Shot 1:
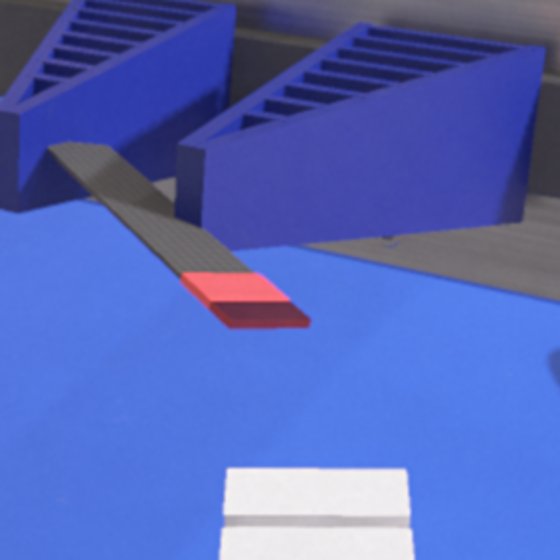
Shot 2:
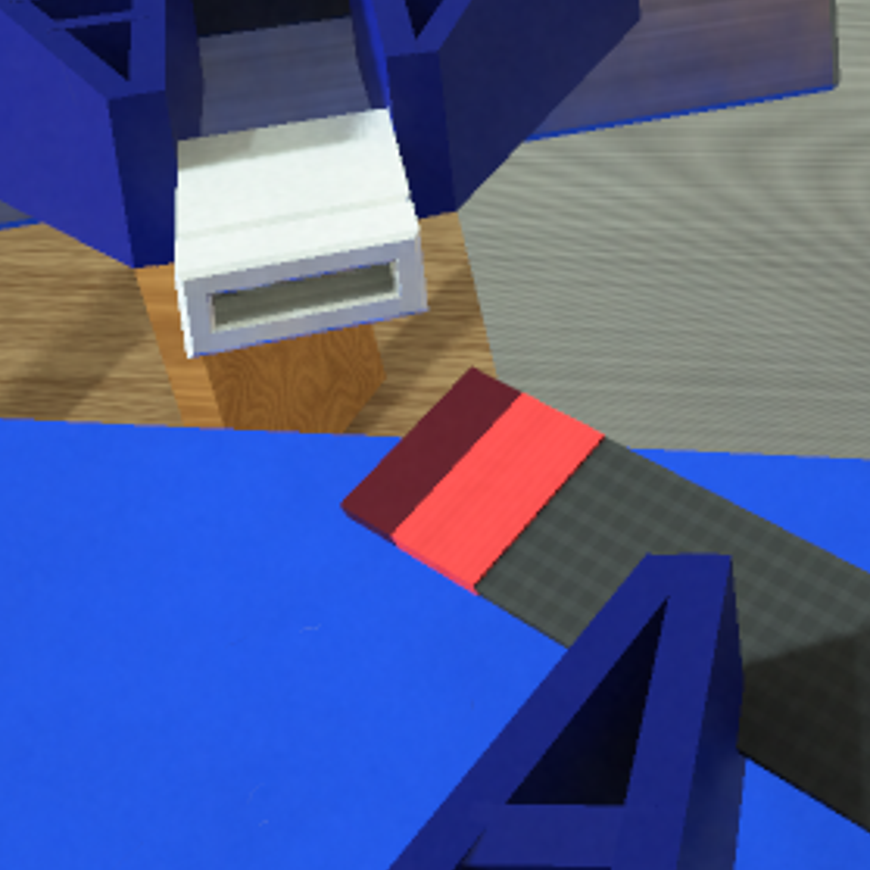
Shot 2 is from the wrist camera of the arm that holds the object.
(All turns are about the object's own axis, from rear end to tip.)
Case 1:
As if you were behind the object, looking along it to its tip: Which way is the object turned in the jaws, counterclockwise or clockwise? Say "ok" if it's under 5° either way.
Counterclockwise
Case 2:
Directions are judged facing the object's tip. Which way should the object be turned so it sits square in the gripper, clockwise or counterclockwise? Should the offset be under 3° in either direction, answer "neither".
Counterclockwise
